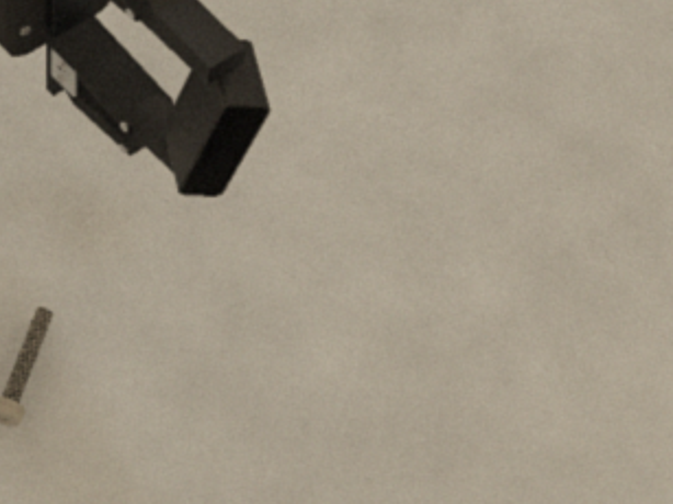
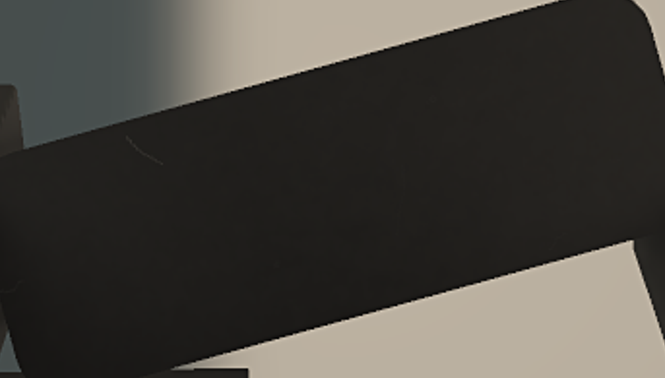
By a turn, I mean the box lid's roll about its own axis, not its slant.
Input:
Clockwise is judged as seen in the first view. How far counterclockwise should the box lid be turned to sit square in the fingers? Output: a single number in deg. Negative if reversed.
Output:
16
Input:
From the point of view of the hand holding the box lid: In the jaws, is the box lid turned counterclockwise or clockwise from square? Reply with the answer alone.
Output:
counterclockwise
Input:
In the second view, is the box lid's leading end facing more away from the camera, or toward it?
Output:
away
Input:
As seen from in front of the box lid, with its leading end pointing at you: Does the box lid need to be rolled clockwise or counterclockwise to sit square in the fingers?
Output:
counterclockwise
